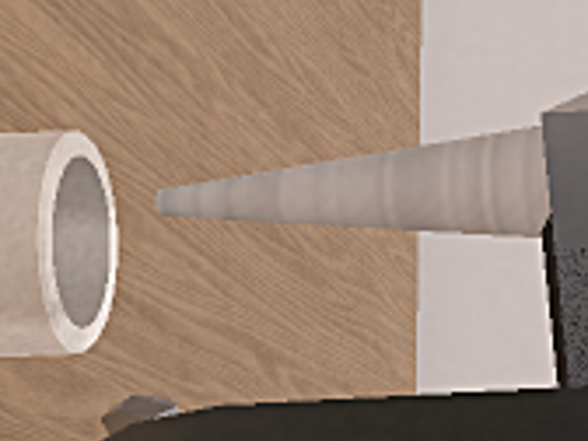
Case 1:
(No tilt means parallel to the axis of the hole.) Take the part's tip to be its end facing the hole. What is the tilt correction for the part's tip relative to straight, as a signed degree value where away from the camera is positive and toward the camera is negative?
-3°
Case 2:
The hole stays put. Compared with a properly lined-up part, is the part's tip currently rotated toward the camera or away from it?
The tip is rotated 3° away from the camera.
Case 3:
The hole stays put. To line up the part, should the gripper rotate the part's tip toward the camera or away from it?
Rotate the tip 3° toward the camera.
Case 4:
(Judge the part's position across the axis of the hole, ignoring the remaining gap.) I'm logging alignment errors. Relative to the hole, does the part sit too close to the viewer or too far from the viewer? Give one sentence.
It sits too far from the viewer.
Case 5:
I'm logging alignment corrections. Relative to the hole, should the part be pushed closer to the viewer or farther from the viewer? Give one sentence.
It should be pushed closer to the viewer.
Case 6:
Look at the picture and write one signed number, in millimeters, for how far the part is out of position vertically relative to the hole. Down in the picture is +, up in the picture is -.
-2.8 mm
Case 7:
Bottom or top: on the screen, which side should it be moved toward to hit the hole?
bottom
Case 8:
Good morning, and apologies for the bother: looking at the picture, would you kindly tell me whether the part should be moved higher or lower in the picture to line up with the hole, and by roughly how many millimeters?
Lower, by 2.8 mm
